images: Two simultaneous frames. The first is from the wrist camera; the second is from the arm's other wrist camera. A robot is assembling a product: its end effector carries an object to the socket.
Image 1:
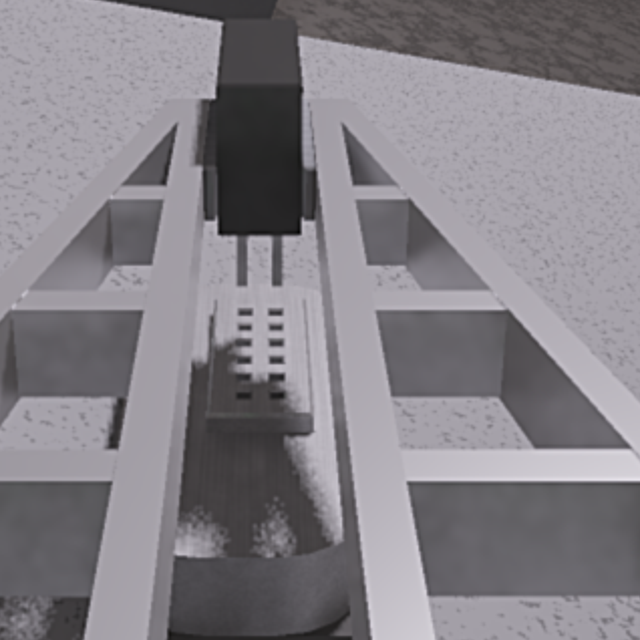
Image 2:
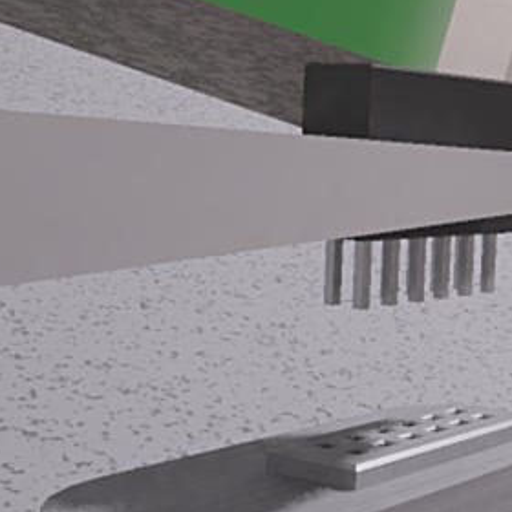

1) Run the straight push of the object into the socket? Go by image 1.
Yes. It's lined up and straight, so slide it straight in.

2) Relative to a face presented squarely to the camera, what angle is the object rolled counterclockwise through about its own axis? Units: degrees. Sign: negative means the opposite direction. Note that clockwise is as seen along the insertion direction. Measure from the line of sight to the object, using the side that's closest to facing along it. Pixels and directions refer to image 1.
0

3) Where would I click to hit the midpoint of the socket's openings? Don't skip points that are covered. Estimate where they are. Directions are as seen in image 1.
[260, 350]

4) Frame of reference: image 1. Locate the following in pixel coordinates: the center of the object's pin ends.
[259, 246]

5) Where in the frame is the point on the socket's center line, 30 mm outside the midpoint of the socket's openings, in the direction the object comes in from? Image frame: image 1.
[260, 90]

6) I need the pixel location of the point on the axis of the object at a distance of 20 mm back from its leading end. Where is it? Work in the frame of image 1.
[259, 64]

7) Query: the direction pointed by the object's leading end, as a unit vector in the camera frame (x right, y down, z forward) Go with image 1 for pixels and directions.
[0.00, 0.93, 0.37]

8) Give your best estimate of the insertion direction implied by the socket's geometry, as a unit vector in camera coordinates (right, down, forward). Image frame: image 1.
[0.00, 0.93, 0.37]

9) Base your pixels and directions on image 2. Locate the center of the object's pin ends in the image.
[414, 298]

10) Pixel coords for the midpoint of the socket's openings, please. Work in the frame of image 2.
[410, 429]

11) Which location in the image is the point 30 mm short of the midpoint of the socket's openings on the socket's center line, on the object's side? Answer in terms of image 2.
[424, 119]

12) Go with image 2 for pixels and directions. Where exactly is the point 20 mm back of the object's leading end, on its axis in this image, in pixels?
[423, 90]

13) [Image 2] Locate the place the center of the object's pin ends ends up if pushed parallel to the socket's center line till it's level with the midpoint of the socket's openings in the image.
[408, 430]

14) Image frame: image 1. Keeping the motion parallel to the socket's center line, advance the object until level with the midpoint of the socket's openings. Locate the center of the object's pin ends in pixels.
[259, 351]

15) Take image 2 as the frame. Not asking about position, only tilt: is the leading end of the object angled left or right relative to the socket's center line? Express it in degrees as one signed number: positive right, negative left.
0
